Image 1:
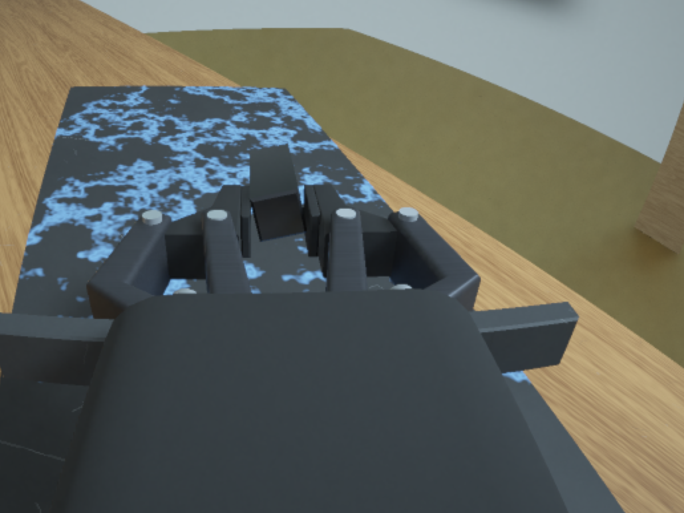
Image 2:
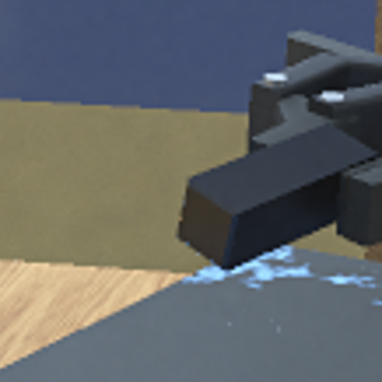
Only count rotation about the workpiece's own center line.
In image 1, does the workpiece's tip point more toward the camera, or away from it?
away
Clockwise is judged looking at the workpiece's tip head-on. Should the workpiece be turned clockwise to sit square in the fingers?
no
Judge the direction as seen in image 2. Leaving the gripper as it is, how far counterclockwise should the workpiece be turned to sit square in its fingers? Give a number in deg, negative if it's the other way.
12
